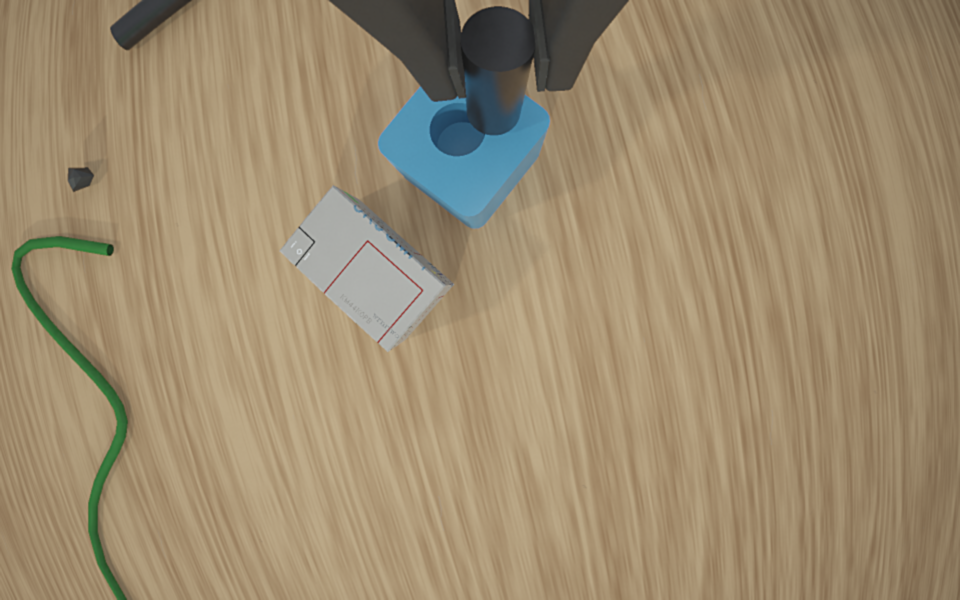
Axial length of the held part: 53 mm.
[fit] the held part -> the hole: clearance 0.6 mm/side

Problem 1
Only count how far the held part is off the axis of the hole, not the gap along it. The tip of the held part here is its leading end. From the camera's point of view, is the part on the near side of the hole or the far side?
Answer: The far side.
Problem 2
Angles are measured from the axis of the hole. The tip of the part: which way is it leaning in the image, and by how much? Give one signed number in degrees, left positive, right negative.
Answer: 2°
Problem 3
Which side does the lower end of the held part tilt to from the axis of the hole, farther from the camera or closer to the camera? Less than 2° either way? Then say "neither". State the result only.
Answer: neither
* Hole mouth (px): [457, 129]
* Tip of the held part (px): [493, 110]
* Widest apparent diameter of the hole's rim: 57 px
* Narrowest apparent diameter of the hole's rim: 53 px
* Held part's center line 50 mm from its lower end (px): [498, 43]
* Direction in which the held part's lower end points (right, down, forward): [-0.01, -0.02, 1.00]
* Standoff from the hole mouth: 4 mm
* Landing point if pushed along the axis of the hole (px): [493, 114]
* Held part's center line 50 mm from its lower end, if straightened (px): [492, 47]
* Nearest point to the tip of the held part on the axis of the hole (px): [456, 125]
